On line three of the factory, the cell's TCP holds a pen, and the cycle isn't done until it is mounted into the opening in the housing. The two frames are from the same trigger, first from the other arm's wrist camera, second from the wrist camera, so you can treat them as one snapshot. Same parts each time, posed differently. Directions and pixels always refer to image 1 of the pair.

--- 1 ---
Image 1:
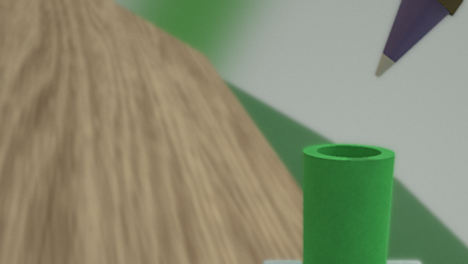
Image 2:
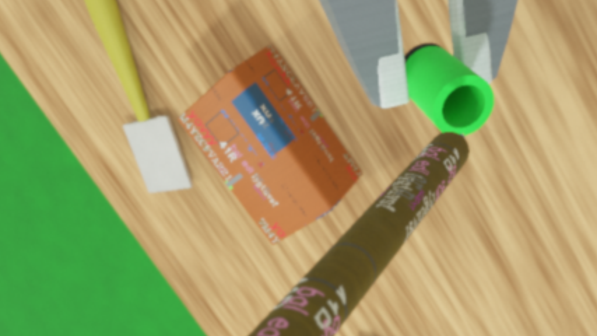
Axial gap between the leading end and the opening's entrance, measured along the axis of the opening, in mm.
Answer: 10.7 mm

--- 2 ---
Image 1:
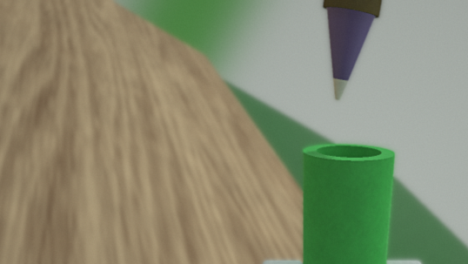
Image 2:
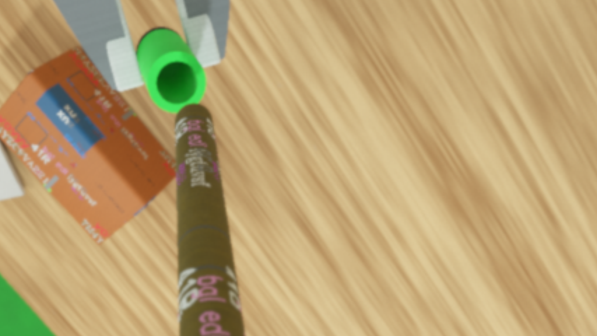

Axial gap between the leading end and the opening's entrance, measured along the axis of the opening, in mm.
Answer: 7.1 mm

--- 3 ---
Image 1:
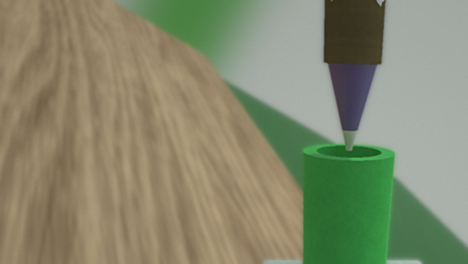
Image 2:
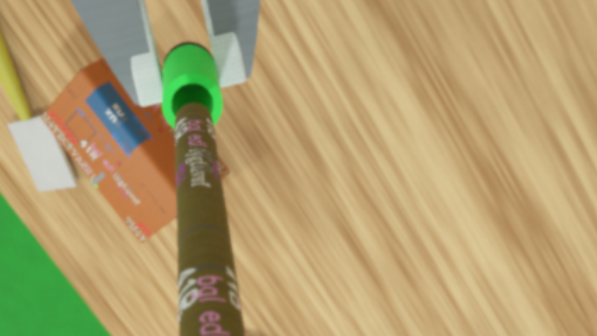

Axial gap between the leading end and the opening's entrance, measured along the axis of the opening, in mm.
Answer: 0.2 mm

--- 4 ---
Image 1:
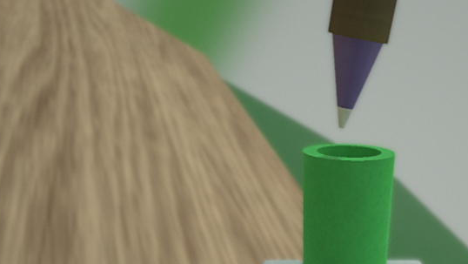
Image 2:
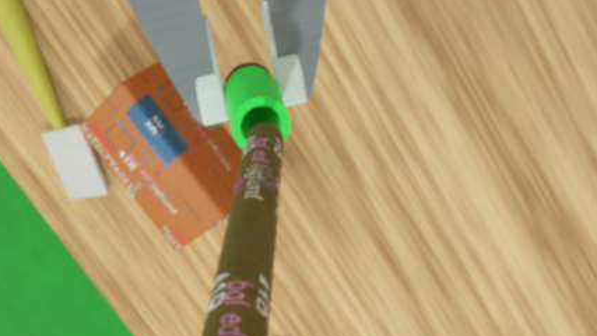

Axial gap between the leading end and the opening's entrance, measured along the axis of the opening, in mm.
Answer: 3.5 mm

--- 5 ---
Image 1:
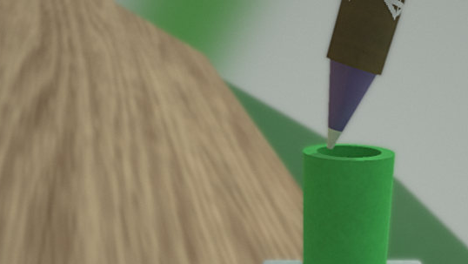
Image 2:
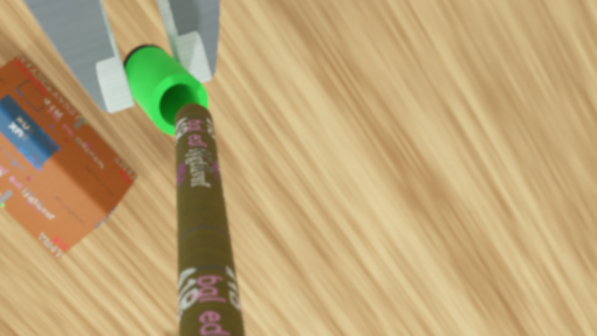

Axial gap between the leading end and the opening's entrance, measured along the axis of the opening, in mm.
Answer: 0.3 mm

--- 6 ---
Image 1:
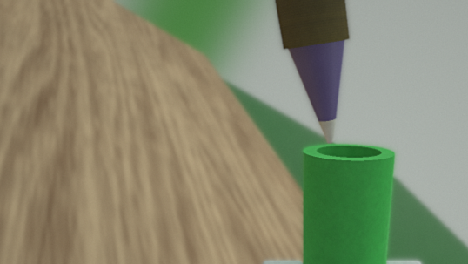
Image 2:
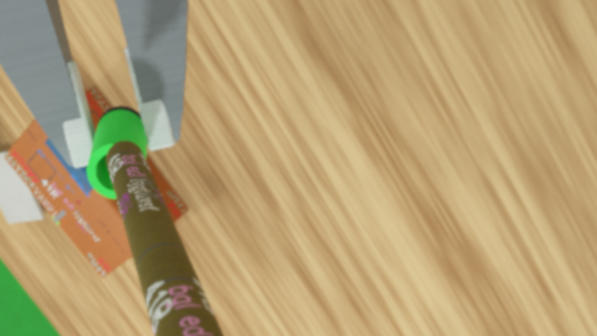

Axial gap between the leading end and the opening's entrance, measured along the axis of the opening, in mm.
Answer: 2.4 mm
